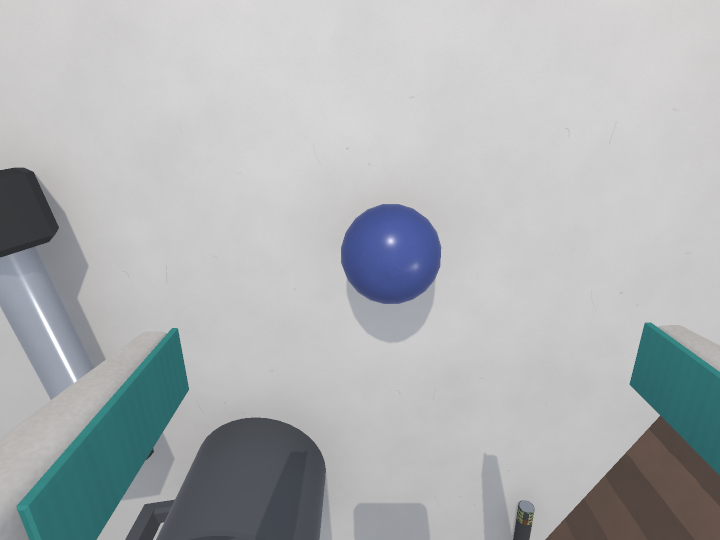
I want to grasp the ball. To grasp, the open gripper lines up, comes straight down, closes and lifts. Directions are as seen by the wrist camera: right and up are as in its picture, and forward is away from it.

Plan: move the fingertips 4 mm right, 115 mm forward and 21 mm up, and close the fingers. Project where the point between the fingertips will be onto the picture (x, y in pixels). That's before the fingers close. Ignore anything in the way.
(389, 264)

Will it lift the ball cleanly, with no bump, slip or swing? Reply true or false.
true
